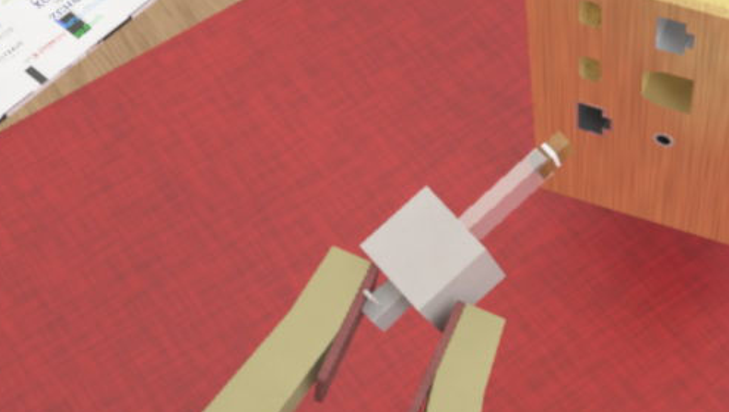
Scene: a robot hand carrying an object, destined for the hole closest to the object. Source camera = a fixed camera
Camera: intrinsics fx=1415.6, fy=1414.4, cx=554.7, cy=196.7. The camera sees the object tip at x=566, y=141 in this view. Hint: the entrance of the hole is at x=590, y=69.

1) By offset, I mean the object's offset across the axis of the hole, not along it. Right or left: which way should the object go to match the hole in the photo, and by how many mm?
Left, 1.9 mm
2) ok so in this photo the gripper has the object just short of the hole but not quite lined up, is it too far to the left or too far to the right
too far to the right
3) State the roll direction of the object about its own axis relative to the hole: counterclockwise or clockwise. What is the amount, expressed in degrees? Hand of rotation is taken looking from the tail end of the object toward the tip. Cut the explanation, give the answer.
1° clockwise
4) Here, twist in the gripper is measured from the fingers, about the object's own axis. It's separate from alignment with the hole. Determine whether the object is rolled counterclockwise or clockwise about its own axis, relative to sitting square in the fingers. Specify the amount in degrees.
18° counterclockwise
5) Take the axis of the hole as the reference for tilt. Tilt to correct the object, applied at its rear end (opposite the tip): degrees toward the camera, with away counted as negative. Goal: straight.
23°
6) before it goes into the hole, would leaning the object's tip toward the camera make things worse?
yes
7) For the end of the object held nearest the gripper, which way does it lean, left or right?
left
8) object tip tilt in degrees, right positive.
24
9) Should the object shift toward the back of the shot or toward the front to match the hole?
Toward the back
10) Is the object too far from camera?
No
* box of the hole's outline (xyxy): [579, 54, 600, 83]
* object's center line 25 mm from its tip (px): x=490, y=210
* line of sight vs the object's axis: 82°
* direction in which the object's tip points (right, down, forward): [0.73, -0.67, 0.10]
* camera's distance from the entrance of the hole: 36.0 cm
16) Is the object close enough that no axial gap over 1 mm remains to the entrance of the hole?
no
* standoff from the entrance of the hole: 24.8 mm
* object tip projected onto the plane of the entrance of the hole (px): x=600, y=64
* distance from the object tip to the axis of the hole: 4.4 mm
